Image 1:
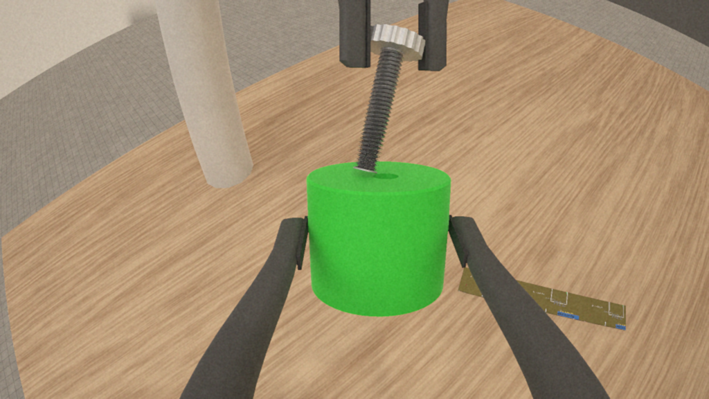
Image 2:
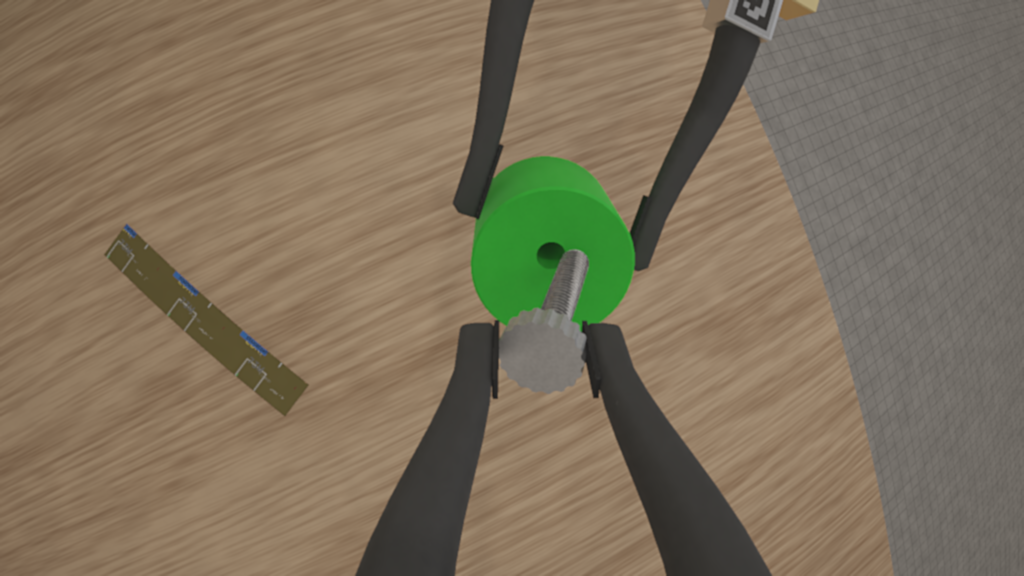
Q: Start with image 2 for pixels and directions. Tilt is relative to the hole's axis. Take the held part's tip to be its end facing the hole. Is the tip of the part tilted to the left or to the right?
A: The tip is tilted to the right.

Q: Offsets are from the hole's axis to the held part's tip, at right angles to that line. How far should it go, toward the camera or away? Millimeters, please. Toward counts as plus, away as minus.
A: +2.8 mm

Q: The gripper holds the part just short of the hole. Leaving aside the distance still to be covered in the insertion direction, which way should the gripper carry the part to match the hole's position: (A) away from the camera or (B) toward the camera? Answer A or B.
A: B

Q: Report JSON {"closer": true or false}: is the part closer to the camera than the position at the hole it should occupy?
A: {"closer": false}

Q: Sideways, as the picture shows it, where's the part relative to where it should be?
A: Too far right
